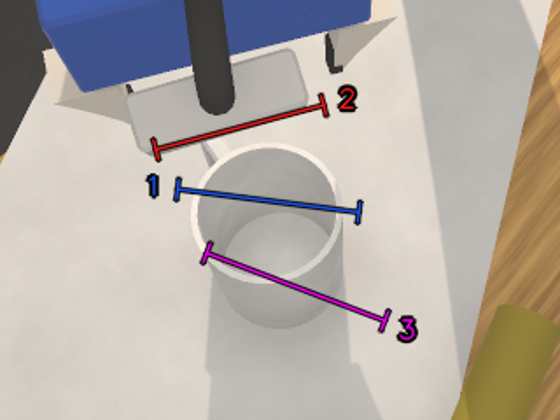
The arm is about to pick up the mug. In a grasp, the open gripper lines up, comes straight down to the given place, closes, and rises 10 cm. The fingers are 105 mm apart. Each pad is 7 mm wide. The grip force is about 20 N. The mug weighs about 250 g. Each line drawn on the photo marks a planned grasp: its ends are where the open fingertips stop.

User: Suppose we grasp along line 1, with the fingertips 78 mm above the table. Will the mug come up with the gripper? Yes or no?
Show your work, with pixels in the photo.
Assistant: Open fingertips: [177, 189] and [358, 212]
Way in: clear.
The fingers overlap it by 24 mm from their tips.
Width at the pads: 77 mm
Once gripped, the pads press on it about 20° from head-on.
Weight: about 250 g
Center of mass: [270, 237], 11 mm horizontally from the middle of where it's gripped
The pads can hold that.
Answer: Yes
